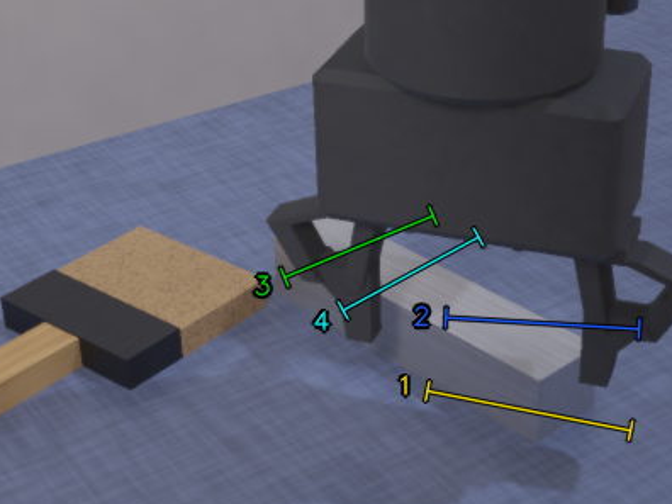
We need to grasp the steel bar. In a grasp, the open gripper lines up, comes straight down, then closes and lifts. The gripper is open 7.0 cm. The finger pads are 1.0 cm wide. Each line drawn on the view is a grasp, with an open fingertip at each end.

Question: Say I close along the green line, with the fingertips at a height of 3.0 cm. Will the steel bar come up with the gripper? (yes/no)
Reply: no
